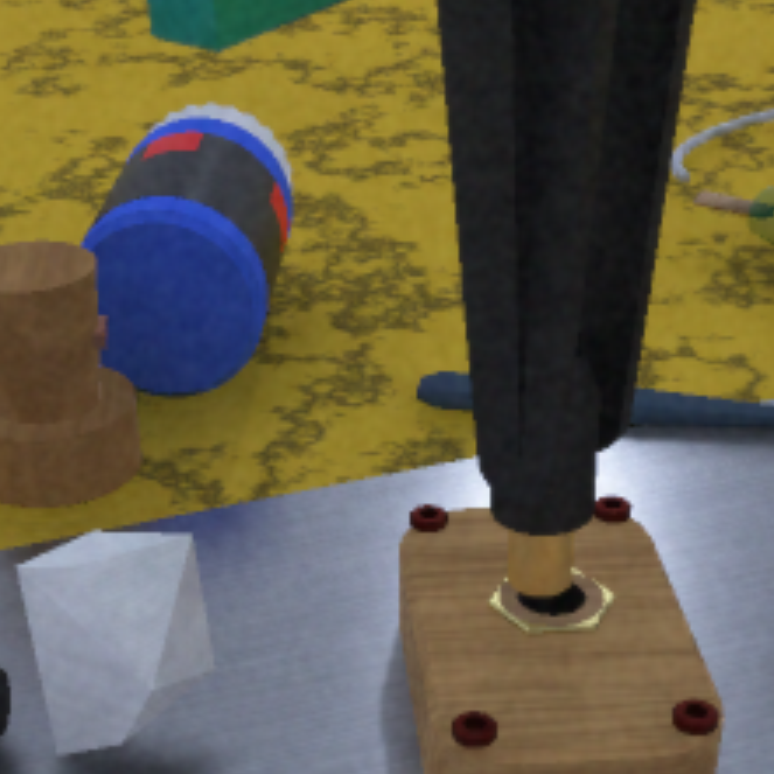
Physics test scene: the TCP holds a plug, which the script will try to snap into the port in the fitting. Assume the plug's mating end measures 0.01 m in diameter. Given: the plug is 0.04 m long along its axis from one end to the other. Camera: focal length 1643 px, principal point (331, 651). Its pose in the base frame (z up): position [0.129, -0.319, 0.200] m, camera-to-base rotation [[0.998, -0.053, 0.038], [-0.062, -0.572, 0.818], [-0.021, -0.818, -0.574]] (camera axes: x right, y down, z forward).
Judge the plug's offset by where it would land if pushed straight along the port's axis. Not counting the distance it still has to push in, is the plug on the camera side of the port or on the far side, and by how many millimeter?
On the far side, 1.5 mm.
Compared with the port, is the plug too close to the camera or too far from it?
Too far
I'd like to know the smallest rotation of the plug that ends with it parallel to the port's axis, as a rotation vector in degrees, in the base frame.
[-1, 2, 0]
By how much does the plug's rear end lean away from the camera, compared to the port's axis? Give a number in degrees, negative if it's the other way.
-1.5
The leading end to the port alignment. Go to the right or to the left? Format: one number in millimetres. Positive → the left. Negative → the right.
-1.9
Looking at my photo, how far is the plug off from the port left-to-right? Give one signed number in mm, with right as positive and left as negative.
-1.9 mm
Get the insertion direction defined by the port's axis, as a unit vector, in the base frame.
[0.00, 0.00, -1.00]
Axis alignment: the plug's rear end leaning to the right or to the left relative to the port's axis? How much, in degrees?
Left, 1.4°
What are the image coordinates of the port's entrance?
(551, 596)
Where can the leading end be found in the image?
(539, 585)
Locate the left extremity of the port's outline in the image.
(517, 594)
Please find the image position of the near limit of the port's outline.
(550, 615)
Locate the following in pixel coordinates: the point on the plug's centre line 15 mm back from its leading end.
(542, 502)
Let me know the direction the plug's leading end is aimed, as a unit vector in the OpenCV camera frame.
[0.05, 0.80, 0.59]
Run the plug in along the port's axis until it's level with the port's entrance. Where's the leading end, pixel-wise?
(539, 590)
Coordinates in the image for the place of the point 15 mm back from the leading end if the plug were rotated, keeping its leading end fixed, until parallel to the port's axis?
(545, 501)
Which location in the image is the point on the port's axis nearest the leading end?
(551, 591)
